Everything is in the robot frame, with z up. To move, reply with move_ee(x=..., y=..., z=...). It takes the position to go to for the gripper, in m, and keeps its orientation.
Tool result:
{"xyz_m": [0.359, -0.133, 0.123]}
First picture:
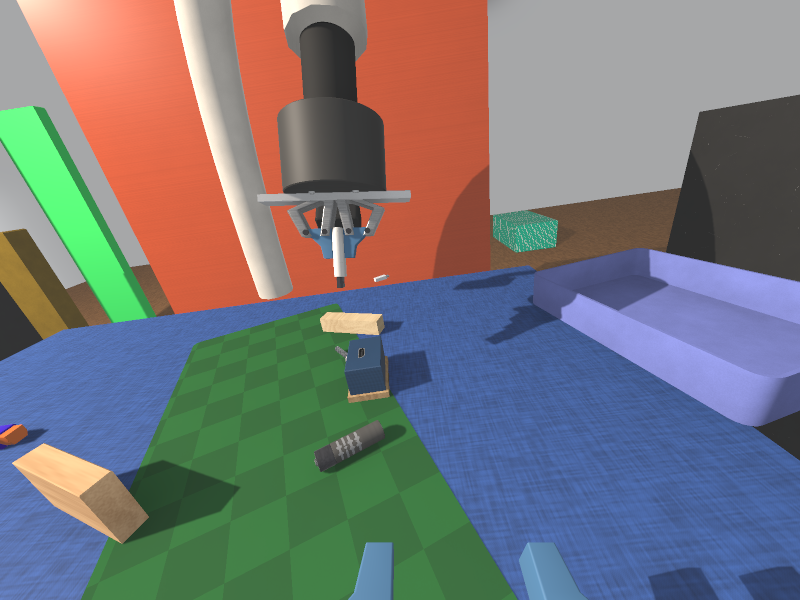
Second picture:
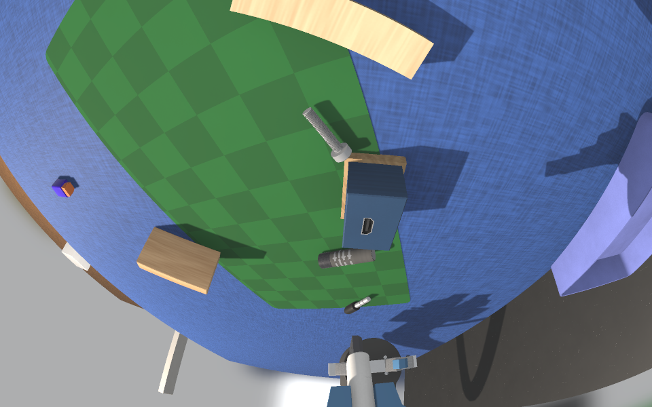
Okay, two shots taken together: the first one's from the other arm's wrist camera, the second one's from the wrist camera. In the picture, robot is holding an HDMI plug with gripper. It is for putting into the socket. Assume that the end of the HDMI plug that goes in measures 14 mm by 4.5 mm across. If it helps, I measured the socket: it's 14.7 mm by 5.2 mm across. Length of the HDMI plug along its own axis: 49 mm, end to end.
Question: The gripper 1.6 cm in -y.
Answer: move_ee(x=0.359, y=-0.149, z=0.123)

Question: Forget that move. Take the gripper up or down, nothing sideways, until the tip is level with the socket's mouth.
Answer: move_ee(x=0.359, y=-0.133, z=0.056)
